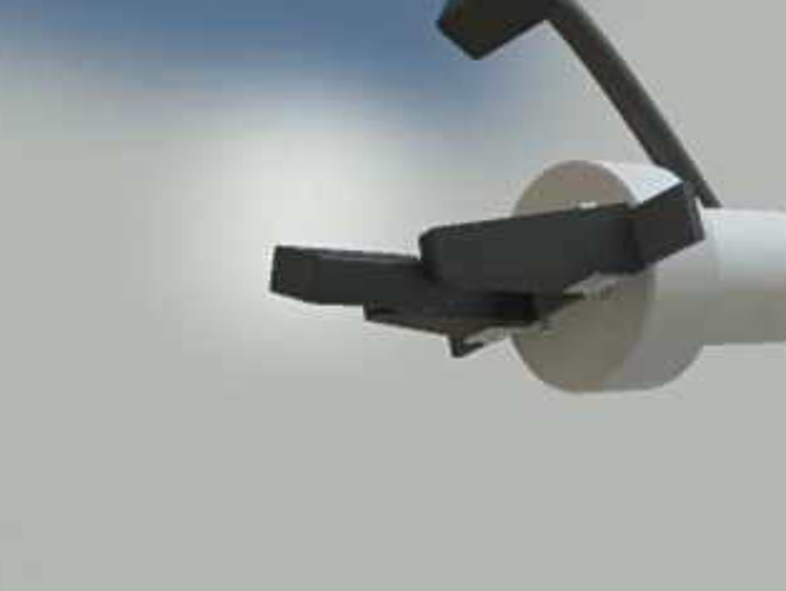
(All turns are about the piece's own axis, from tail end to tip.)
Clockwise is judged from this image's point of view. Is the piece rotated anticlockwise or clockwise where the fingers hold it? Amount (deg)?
Clockwise, 27 degrees
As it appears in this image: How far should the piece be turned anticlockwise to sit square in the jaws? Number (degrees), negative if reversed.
27
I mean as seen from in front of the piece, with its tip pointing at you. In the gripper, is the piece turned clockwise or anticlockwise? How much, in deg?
Clockwise, 27 degrees
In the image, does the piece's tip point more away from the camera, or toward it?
Toward
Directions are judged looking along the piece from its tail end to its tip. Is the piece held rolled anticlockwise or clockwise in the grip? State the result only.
Anticlockwise
